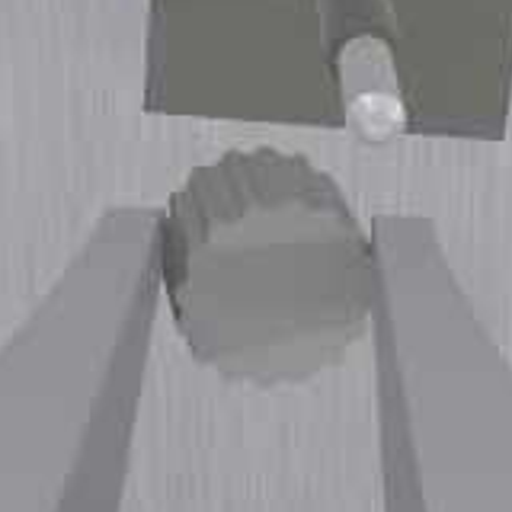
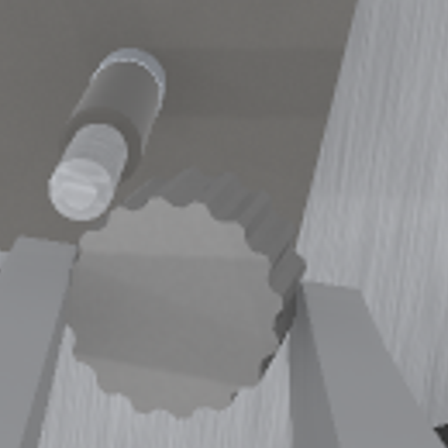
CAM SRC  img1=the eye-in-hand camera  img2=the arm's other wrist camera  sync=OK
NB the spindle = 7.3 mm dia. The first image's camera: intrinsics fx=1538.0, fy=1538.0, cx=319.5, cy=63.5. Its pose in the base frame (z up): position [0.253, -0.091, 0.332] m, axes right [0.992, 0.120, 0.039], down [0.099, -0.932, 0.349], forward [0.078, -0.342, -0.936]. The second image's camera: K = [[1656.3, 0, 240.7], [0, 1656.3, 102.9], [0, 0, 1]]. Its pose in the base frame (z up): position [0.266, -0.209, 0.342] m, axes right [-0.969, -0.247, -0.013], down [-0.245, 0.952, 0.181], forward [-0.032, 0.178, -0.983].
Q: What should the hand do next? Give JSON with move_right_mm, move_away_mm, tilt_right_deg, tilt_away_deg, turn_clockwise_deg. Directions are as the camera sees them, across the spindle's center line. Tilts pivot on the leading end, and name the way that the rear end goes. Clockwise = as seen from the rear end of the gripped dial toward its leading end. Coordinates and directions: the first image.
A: {"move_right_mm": 15.0, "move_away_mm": 0.4, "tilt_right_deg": -10, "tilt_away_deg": -1, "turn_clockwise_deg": 0}

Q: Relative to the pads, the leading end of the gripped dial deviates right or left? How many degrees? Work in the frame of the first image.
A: 12° left

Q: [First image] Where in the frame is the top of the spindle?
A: (377, 125)

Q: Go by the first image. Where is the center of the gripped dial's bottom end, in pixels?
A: (253, 235)

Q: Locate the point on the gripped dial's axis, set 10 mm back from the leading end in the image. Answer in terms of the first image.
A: (271, 280)

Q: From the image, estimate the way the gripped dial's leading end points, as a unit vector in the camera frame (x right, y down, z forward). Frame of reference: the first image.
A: [-0.22, -0.34, 0.92]

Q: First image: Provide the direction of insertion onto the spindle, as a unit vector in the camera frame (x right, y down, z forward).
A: [-0.04, -0.35, 0.94]

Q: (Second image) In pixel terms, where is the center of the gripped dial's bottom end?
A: (202, 271)

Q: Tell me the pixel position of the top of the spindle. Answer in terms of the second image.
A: (79, 193)

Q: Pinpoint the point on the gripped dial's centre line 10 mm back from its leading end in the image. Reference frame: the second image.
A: (178, 298)

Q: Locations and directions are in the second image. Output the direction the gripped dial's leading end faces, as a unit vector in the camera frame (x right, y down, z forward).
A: [0.19, -0.16, 0.97]

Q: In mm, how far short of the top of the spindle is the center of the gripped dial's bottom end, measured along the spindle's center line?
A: 27.4 mm

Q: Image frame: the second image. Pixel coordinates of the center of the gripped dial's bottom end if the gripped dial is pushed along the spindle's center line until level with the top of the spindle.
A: (211, 203)

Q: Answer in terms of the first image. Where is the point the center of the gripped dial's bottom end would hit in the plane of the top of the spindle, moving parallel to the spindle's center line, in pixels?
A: (254, 133)
